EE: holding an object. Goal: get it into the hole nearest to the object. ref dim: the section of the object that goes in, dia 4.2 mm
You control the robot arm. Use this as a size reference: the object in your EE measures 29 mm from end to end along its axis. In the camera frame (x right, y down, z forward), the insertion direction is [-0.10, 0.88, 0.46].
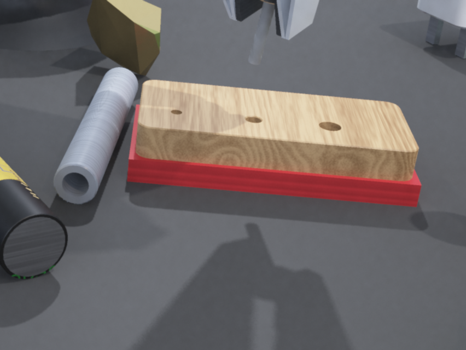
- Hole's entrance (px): (253, 119)
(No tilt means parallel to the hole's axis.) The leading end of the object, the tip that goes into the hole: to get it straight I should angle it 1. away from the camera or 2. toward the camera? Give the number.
2
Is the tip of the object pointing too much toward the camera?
No
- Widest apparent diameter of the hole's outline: 16 px
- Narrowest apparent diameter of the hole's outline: 6 px
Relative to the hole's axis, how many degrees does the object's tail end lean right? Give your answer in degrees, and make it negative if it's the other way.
7
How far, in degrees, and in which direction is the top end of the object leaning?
7° to the right
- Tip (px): (254, 61)
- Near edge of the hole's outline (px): (253, 122)
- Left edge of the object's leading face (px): (248, 60)
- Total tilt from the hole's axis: 9°
